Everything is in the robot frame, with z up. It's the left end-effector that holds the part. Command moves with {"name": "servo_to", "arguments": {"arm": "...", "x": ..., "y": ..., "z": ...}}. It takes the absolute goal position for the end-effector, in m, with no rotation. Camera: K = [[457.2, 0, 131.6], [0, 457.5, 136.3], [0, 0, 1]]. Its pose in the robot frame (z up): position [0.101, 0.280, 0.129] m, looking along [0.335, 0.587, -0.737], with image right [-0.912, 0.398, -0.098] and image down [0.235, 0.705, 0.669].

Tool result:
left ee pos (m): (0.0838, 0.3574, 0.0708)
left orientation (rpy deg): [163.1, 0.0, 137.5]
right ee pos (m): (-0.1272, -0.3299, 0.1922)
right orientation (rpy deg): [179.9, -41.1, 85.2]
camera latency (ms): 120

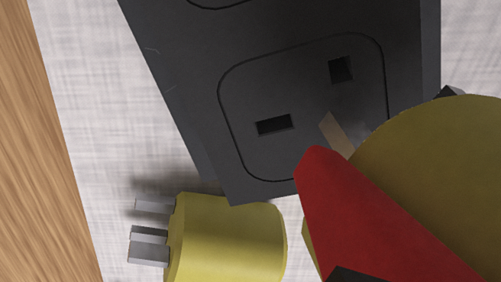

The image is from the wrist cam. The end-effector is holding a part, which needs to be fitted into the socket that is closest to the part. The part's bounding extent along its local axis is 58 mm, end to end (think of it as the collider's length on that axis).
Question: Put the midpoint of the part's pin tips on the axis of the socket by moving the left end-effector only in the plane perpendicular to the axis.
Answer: {"name": "servo_to", "arguments": {"arm": "left", "x": 0.0950, "y": 0.3614, "z": 0.0708}}
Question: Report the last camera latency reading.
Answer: 120 ms
